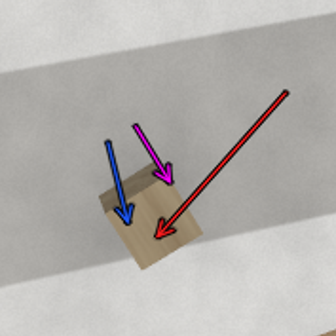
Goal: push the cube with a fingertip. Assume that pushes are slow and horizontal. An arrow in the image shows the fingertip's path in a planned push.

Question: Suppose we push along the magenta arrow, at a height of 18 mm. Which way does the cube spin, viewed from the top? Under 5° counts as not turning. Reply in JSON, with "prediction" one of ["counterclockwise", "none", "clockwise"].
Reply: {"prediction": "clockwise"}
